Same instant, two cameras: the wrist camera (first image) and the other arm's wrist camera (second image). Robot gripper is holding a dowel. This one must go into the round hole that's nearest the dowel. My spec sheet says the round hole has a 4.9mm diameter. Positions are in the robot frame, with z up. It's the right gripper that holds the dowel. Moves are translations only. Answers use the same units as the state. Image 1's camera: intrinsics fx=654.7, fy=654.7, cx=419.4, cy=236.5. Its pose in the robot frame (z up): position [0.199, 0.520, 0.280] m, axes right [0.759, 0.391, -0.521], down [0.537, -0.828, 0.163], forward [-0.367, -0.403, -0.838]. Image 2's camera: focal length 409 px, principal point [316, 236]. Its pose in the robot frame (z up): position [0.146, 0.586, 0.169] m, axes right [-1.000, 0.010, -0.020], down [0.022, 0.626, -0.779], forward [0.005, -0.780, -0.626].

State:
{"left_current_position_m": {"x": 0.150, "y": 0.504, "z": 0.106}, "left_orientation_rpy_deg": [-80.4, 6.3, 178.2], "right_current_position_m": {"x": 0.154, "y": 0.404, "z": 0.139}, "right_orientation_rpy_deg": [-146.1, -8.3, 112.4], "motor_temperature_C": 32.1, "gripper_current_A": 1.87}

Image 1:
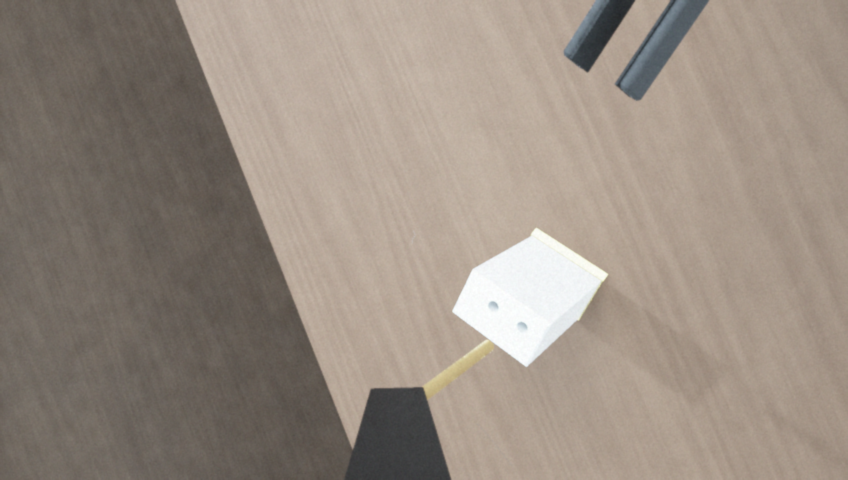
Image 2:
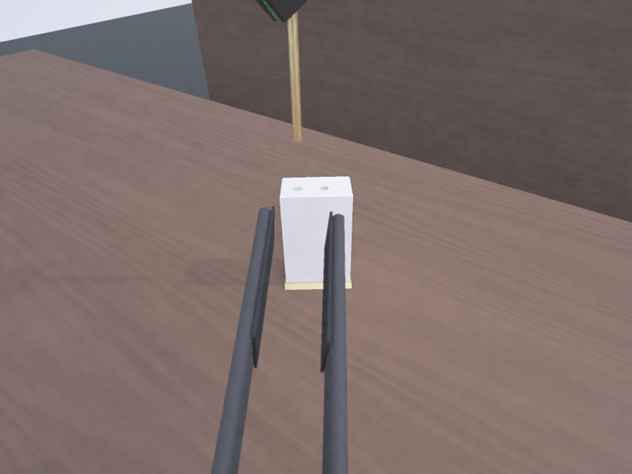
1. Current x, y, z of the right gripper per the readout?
{"x": 0.154, "y": 0.404, "z": 0.139}
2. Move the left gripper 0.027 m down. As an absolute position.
{"x": 0.150, "y": 0.504, "z": 0.079}
